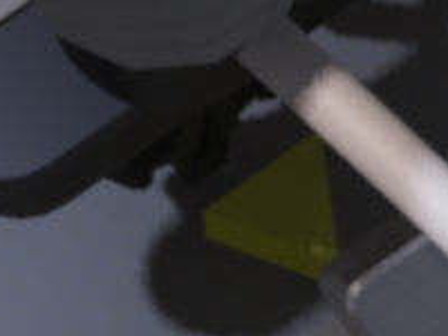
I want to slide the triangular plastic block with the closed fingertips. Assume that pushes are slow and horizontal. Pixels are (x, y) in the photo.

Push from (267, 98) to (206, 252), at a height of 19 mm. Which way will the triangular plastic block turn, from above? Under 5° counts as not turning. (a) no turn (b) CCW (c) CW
b
